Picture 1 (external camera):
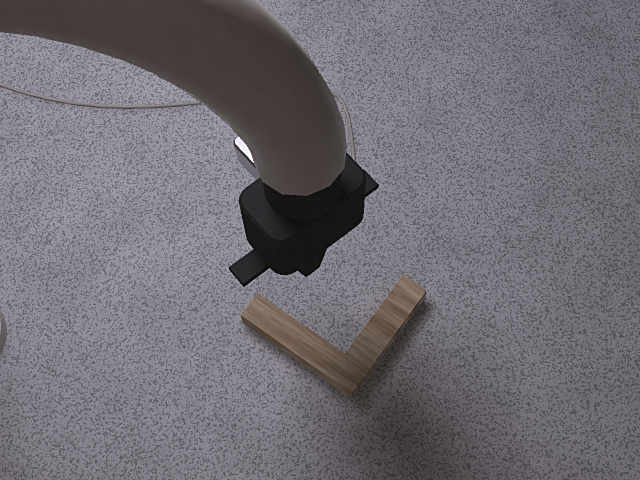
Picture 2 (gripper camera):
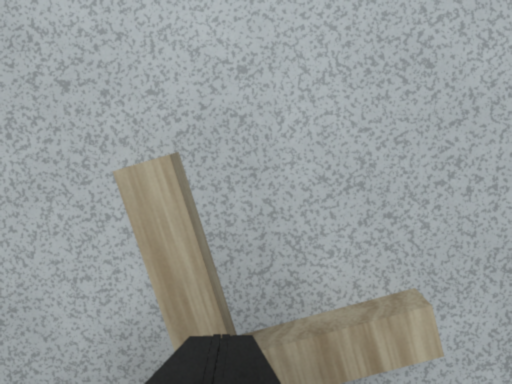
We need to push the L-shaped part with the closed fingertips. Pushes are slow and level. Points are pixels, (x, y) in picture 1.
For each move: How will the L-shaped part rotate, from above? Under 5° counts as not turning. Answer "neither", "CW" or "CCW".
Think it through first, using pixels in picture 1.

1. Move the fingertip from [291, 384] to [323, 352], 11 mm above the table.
Center of mass: [339, 336]
The line of the push goes through the center of mass.
That leaves almost no lever to turn it.
Answer: neither
